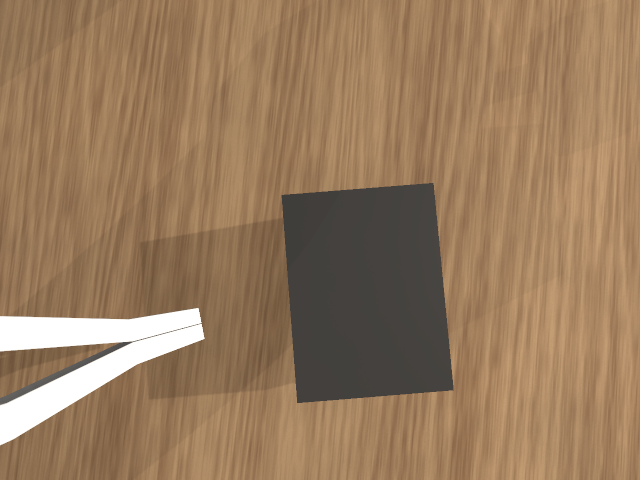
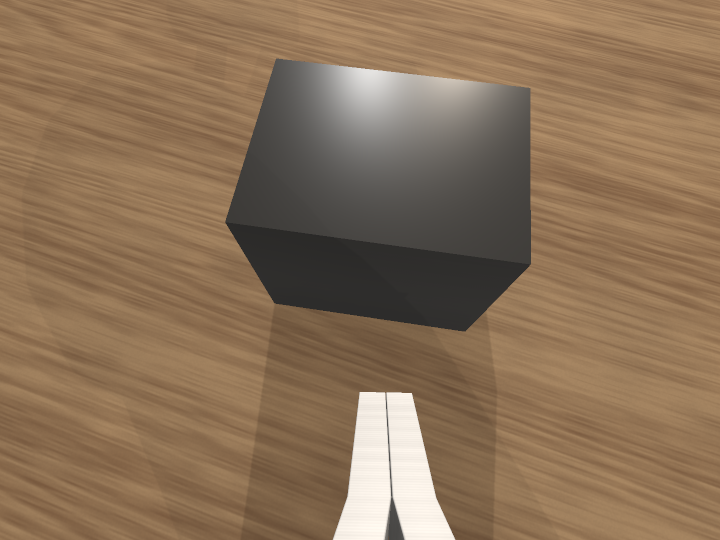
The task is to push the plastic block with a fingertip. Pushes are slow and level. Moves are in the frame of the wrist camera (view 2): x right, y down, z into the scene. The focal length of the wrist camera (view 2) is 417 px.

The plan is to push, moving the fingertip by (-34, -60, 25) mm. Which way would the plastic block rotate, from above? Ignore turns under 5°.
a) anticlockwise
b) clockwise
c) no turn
b
